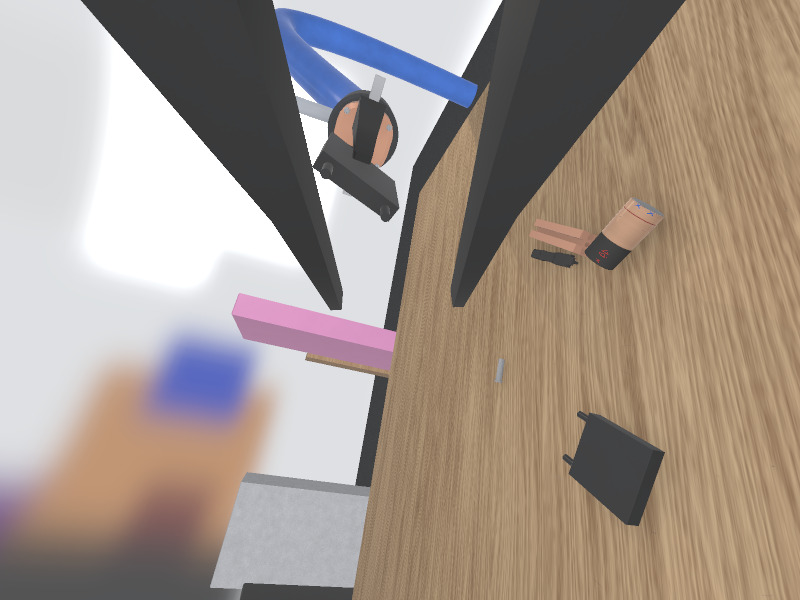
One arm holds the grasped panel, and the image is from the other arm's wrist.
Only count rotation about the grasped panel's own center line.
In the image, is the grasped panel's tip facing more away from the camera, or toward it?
toward

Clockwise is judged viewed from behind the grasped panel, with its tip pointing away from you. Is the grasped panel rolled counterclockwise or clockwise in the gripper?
counterclockwise

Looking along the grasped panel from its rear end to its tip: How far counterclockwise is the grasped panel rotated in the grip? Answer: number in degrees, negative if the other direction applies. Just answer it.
18

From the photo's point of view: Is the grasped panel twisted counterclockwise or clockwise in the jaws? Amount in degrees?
18 degrees clockwise
